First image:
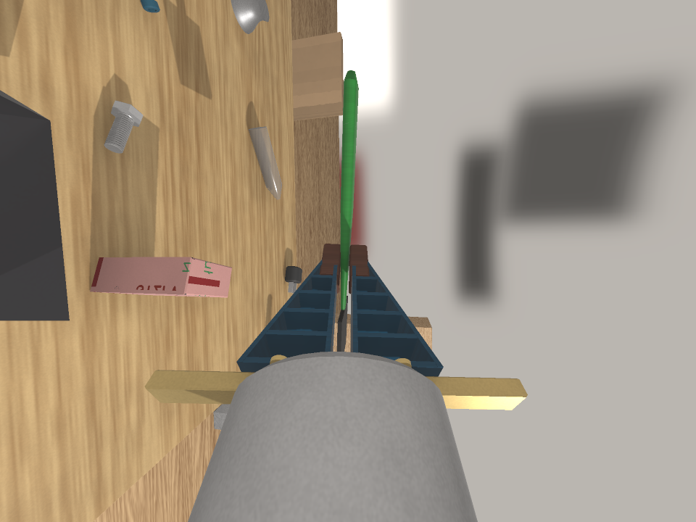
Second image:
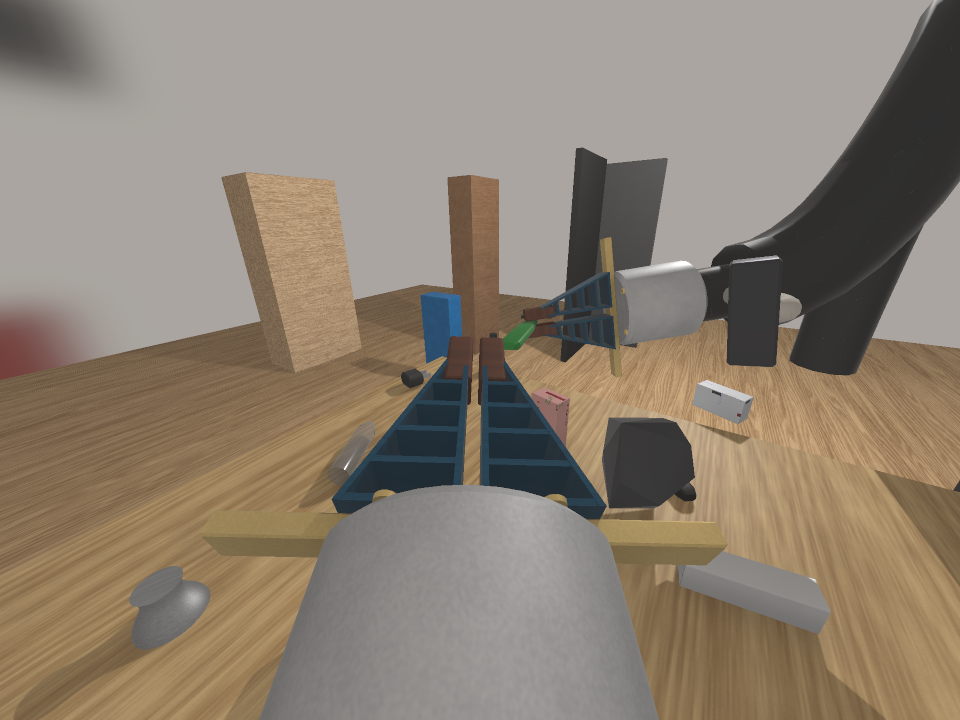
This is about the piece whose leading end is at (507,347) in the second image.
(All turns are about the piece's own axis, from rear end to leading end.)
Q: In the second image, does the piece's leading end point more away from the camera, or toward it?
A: toward

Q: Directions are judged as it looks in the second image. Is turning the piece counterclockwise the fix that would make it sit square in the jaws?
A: yes
